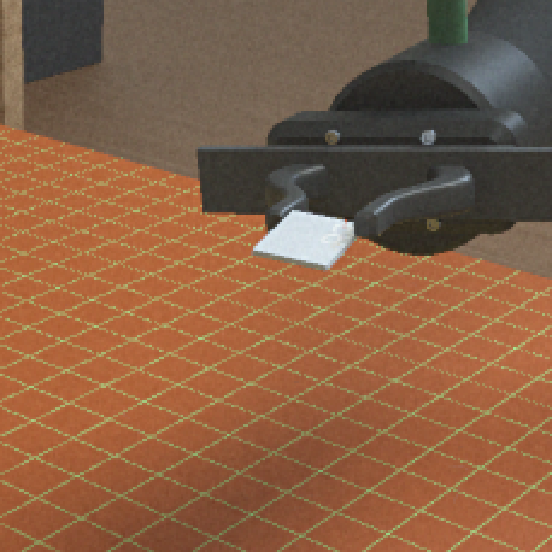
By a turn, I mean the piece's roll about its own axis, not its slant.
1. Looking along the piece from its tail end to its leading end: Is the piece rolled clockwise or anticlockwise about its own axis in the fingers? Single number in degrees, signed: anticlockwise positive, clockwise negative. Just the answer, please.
10.4
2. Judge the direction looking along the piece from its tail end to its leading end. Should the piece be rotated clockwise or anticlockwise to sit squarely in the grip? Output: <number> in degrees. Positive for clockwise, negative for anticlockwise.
10.4
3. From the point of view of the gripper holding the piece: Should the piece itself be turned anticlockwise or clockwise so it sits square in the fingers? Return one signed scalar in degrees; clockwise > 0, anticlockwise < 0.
10.4
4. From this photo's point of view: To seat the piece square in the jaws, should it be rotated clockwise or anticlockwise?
Anticlockwise
